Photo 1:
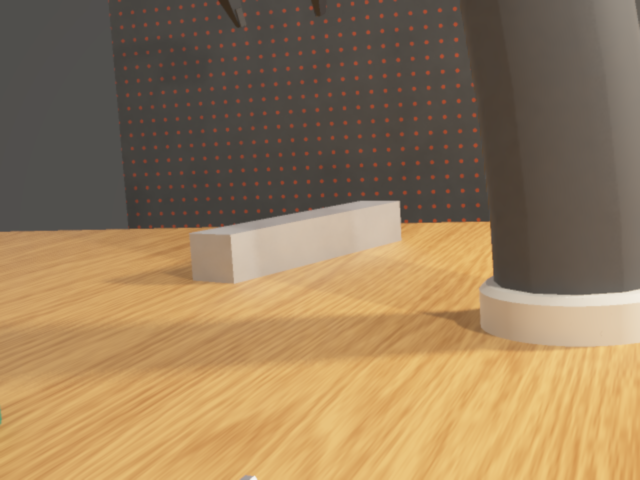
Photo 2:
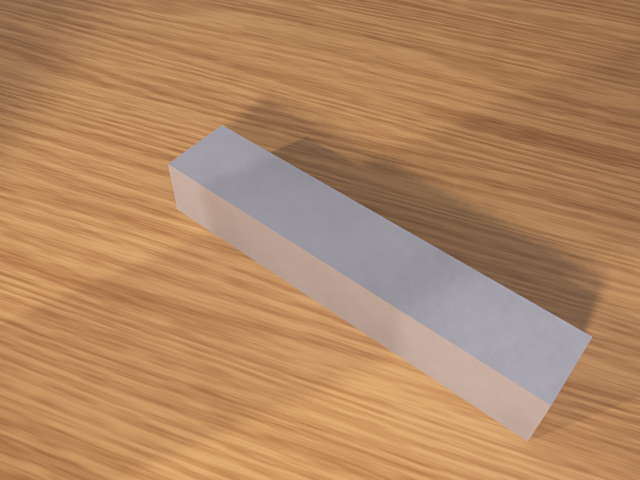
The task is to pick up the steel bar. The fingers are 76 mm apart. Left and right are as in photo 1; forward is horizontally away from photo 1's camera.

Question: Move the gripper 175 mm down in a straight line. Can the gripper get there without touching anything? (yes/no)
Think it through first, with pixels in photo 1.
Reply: Path of the gripper's tip: (279, 21) to (294, 240)
Height above the table: 177 mm to 2 mm
After 149 mm, a finger hits the steel bar at (331, 206).
Answer: no
